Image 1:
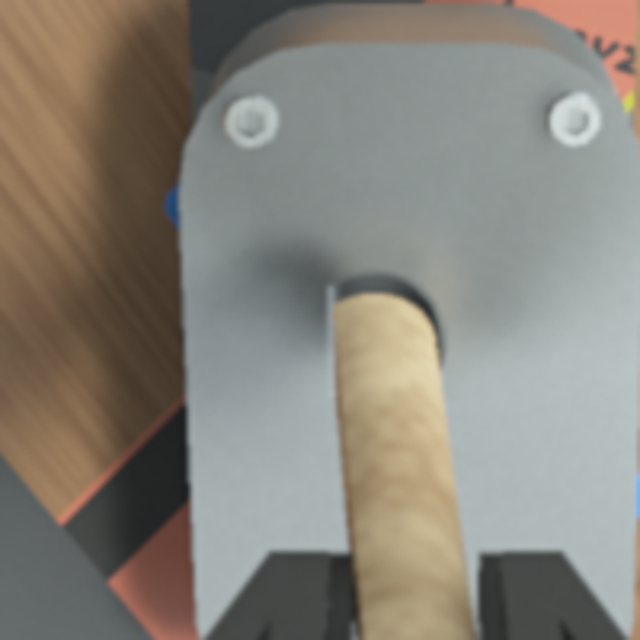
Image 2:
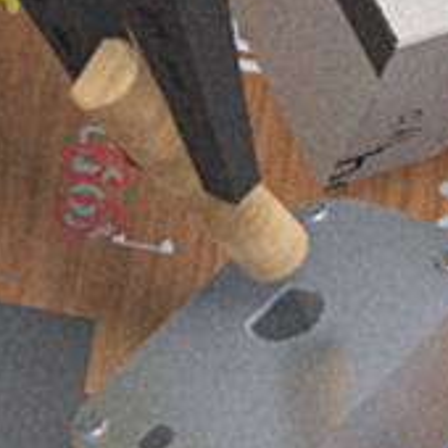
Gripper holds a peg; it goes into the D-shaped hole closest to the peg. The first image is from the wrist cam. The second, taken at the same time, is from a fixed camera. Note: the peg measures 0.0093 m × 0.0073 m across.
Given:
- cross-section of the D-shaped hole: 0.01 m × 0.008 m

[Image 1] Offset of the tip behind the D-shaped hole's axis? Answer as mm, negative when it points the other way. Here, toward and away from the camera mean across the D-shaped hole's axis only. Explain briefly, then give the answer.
Image 1: tip at [370, 341], D-shaped hole at [374, 340]
Image 2: tip at [276, 252], D-shaped hole at [284, 311]
Let g be the gap along the axis, d the offset away from image 1's camera, and s the offset to the right in image 1
s ≈ -0.3 mm
In image 1 it looks 0.1 mm out along the axis: 0.28 g + 0.96 d = 0.1
In image 2 it looks 7.7 mm out along the axis: 0.76 g - 0.33 d - 0.56 s = 7.7
Solving: g = 8.8 mm, d = -2.5 mm
Final answer: -2.5
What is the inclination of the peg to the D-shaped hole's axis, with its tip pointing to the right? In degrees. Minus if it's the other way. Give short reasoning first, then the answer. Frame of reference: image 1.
Tip at [370, 341]
20 mm back along its center line: [389, 522]
If it were straight, that would be at [364, 429]
The difference has a component of 30.8 px to the right
At about 15.32 px/mm, that's 30.8 / 15.32 = 2.0 mm
Its rear end leans asin(2.0 / 20) = 6° that way, so its tip points to the left
Final answer: -6
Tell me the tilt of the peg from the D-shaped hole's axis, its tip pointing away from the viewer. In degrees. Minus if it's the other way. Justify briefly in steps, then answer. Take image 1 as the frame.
Tip at [370, 341]
20 mm back along its center line: [389, 522]
If it were straight, that would be at [364, 429]
The difference has a component of 97.8 px away from the viewer
At about 14.45 px/mm, that's 97.8 / 14.45 = 6.8 mm
Its rear end leans asin(6.8 / 20) = 20° that way, so its tip points toward the viewer
Final answer: -20
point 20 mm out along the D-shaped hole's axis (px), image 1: [369, 422]
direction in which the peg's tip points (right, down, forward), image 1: [-0.08, -0.67, 0.74]
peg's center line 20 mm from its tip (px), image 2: [208, 181]
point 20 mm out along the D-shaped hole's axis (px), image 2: [241, 201]
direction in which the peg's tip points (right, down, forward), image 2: [0.56, 0.45, 0.69]
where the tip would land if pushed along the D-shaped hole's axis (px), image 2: [295, 299]
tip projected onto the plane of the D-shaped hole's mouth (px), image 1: [372, 308]
